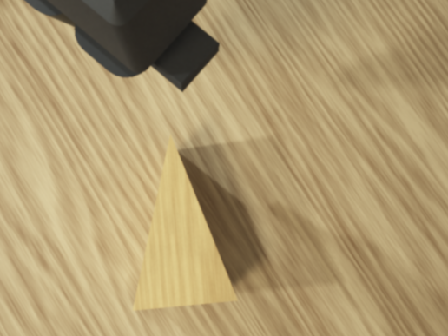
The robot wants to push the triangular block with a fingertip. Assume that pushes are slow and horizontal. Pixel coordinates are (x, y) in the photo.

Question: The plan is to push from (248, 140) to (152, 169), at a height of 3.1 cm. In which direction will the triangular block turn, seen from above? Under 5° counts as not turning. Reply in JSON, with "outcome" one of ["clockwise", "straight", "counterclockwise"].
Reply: {"outcome": "counterclockwise"}
